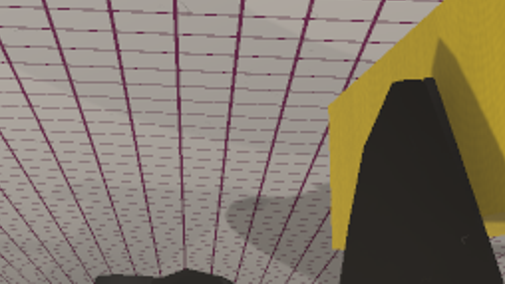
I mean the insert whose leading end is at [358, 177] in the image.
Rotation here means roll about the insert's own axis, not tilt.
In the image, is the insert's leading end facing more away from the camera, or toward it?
Away
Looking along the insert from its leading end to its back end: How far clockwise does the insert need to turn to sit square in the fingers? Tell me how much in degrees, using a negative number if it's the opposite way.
4
